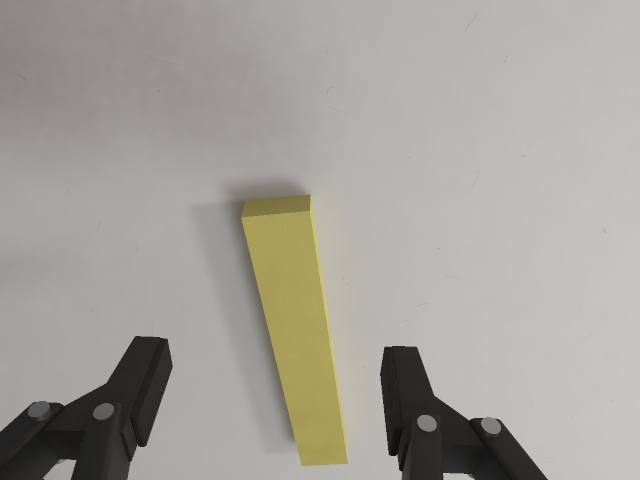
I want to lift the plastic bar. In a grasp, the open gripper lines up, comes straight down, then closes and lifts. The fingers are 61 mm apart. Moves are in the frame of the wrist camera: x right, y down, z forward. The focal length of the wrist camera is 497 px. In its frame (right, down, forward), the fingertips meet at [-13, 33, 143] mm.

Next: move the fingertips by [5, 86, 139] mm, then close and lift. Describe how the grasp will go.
It's held firmly, and lifts cleanly.

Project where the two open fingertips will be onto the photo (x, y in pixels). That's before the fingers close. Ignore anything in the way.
[252, 448] and [360, 452]
